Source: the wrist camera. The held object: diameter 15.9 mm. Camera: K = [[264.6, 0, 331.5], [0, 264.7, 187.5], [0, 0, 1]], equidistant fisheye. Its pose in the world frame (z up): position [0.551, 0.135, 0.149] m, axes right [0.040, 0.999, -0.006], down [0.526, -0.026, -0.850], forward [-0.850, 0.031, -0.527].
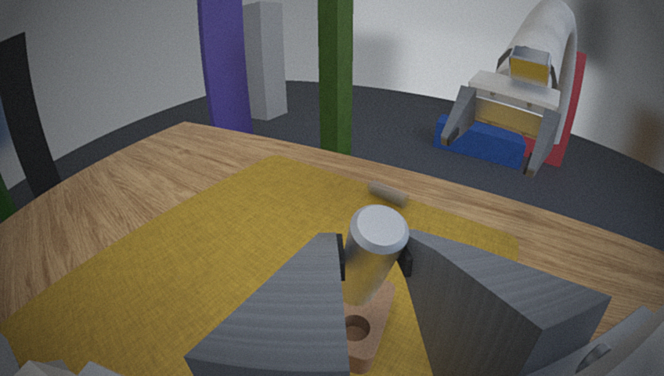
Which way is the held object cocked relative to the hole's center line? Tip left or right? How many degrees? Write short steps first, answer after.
Tip at (355, 288)
30 mm back along its center line: (371, 250)
If it were straight, that would be at (360, 231)
The difference has a component of 12.1 px right
At about 3.27 px/mm, that's 12.1 / 3.27 = 3.7 mm
Its upper end leans asin(3.7 / 30) = 7° that way, so its tip points left
Answer: Left, 7°
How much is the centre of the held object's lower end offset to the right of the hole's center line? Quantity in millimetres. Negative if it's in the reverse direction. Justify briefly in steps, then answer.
Tip at (355, 288), hole at (354, 327)
Gap along the axis ≈ 39.5 mm
Pushed straight in, it lands at (350, 333)
Its miss has a component of 3.2 px left
Scale that way ≈ 1.98 px/mm
Offset = 3.2 / 1.98 = 1.6 mm
Answer: -1.6
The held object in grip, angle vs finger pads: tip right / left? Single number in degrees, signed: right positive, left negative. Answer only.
-6
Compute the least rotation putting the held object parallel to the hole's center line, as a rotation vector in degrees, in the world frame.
[4, -15, 0]
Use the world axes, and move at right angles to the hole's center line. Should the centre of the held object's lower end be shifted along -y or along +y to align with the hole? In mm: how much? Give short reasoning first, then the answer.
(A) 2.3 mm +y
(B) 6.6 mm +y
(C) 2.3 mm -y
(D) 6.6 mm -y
Move right ≈ 1.6 mm, along [0.19, 0.98, 0.00]
Move to the far side ≈ 3.6 mm, along [-0.98, 0.19, 0.00]
y: 1.6 × 0.98 + 3.6 × 0.19 = 2.3 mm
Answer: A
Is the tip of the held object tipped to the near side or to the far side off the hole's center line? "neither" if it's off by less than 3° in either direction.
Far side
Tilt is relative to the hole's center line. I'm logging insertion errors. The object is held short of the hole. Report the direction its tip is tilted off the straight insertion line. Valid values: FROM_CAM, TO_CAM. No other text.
FROM_CAM
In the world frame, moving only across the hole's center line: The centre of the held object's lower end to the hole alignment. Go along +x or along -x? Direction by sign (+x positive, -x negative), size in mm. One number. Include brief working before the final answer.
Move right ≈ 1.6 mm, along [0.19, 0.98, 0.00]
Move to the far side ≈ 3.6 mm, along [-0.98, 0.19, 0.00]
x: 1.6 × 0.19 + 3.6 × -0.98 = -3.2 mm
Answer: -3.2
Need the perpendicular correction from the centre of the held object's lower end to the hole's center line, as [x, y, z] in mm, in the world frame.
[-3.2, 2.3, 0.0]
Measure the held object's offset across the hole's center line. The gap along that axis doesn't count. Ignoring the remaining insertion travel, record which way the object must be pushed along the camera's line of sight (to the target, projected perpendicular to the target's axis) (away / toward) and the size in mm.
Away, 3.6 mm
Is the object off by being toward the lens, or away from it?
Toward the lens, 3.6 mm.
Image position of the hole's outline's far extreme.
(356, 314)
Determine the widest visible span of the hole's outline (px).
32 px
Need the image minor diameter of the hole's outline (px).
27 px
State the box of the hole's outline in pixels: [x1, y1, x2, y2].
[338, 314, 370, 341]
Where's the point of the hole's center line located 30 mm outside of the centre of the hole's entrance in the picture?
(358, 295)
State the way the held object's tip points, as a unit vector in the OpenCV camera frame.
[-0.08, 0.69, 0.72]
